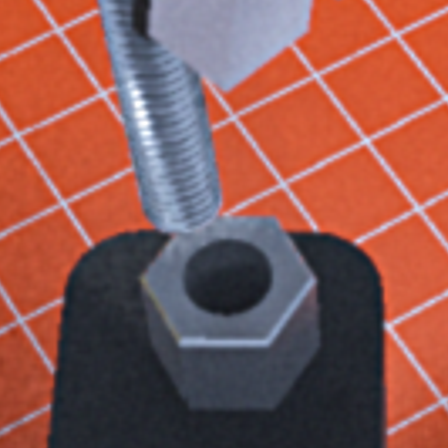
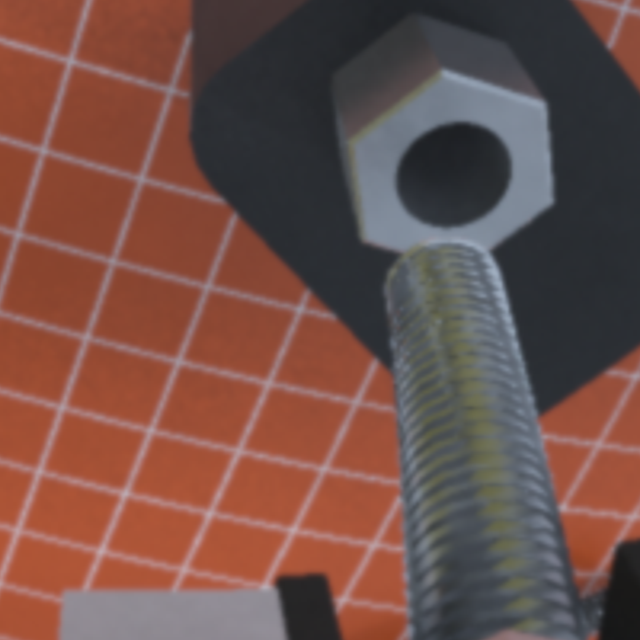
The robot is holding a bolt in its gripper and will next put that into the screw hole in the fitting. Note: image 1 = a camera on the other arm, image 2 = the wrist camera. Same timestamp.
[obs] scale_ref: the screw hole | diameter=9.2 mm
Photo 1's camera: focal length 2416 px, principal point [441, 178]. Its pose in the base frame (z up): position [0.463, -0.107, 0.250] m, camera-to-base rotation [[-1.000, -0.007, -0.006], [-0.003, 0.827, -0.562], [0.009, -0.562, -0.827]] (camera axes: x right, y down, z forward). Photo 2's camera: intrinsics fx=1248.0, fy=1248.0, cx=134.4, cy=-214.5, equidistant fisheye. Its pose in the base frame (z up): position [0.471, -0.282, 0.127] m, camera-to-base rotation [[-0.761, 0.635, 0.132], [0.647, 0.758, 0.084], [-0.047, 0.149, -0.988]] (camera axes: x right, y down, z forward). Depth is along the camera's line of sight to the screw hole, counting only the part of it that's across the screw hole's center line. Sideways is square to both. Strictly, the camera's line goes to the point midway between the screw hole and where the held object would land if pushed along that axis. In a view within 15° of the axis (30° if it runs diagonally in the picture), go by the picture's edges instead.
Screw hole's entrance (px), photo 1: [227, 277]
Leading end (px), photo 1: [182, 204]
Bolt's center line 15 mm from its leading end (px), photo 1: [162, 102]
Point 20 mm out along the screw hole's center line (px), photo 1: [214, 165]
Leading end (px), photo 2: [443, 284]
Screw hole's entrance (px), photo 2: [454, 176]
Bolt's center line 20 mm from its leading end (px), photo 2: [471, 459]
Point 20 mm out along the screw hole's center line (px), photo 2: [513, 314]
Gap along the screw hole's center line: 12.6 mm
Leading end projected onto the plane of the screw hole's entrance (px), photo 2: [414, 200]
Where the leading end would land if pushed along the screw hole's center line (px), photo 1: [192, 273]

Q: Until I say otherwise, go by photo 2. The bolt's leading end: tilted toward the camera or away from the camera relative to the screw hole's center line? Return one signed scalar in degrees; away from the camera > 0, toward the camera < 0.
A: 4

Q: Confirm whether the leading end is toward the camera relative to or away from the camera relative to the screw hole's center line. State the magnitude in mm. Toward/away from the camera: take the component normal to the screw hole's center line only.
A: 0.7 mm away

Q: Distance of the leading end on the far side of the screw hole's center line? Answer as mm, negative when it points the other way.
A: 0.7

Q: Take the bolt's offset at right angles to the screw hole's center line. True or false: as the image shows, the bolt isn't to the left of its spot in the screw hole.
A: False

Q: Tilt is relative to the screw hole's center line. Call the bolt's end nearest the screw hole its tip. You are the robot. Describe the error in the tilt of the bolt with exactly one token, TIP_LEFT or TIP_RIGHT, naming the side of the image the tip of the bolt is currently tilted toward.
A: TIP_RIGHT

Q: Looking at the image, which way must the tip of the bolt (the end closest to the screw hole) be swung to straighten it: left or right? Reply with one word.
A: left
